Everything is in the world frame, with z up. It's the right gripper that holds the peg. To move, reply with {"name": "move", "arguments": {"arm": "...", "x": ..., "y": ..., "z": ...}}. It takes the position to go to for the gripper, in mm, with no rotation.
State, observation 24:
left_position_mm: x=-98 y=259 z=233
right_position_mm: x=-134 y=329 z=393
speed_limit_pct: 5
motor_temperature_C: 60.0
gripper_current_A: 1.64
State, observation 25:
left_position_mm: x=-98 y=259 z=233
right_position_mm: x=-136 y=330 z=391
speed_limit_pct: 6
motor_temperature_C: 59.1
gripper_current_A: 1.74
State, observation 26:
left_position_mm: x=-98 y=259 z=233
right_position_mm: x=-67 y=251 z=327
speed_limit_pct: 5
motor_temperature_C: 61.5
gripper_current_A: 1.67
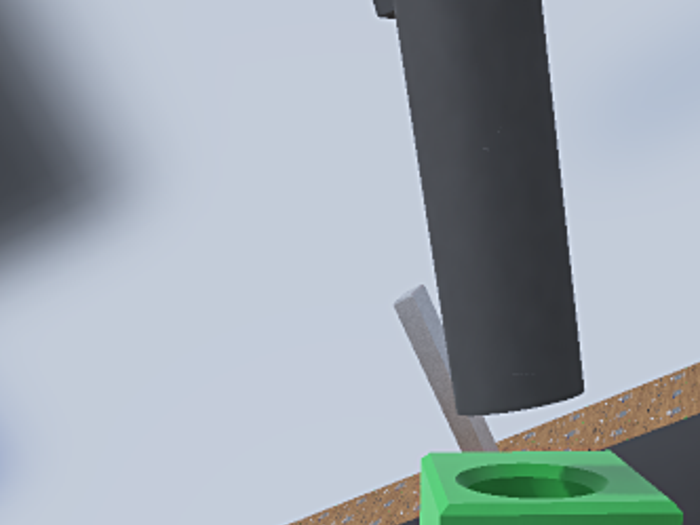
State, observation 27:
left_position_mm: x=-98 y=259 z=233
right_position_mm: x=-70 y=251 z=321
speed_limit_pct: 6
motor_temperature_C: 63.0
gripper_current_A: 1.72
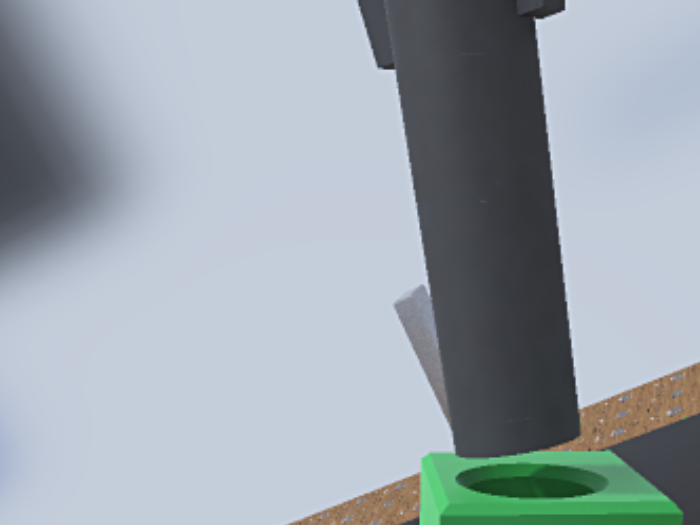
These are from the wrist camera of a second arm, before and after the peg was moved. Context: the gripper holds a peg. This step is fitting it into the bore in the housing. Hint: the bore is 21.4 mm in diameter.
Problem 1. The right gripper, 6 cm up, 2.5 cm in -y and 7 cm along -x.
{"name": "move", "arguments": {"arm": "right", "x": -140, "y": 226, "z": 381}}
